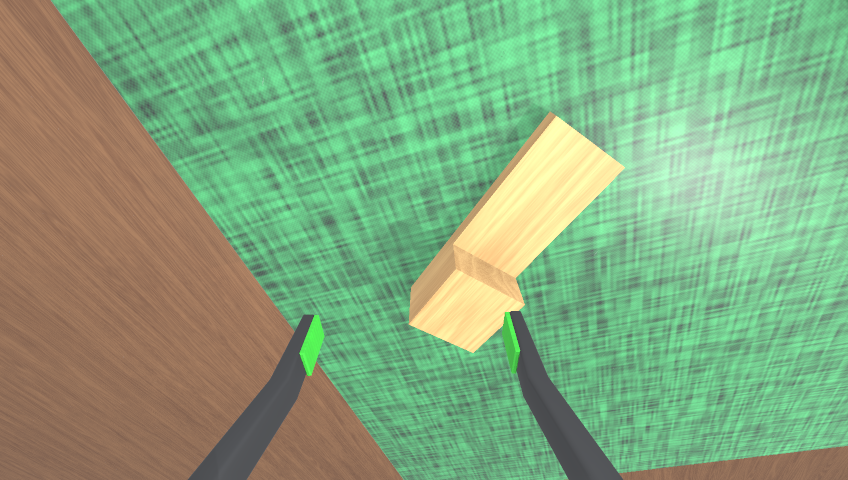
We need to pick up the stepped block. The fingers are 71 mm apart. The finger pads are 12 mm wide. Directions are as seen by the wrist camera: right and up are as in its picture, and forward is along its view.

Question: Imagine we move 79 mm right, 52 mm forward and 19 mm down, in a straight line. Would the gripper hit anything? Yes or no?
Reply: No
